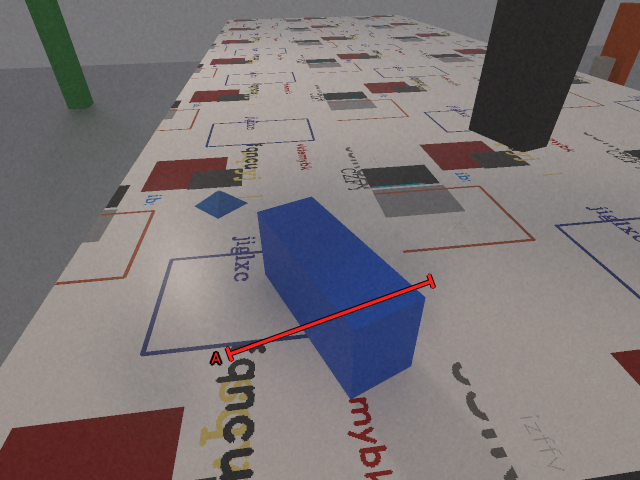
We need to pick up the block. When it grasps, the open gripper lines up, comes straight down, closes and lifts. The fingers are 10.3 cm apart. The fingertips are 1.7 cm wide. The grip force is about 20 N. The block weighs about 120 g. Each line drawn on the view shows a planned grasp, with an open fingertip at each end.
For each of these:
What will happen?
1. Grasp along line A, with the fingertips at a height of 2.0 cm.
It's held firmly, and lifts cleanly.
